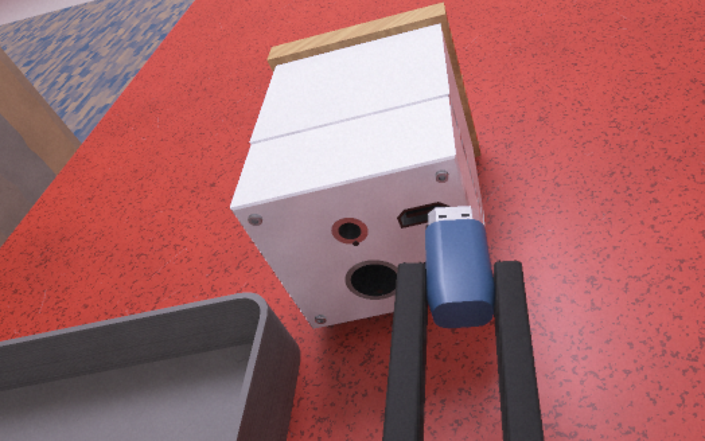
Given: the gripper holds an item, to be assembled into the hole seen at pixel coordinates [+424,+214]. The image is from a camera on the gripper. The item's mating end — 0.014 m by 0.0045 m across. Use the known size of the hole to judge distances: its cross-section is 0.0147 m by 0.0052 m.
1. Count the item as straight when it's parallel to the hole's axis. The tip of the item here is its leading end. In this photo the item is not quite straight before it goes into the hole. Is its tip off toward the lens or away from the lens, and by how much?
Away from the lens, 3°
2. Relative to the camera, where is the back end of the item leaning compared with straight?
Toward the camera
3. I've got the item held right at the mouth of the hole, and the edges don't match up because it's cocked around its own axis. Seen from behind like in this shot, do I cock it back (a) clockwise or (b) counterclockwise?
b
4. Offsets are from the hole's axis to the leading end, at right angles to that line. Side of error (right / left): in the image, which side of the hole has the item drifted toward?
Right
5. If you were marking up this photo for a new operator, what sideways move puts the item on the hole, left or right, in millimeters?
Left, 8.5 mm
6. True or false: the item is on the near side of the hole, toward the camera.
True
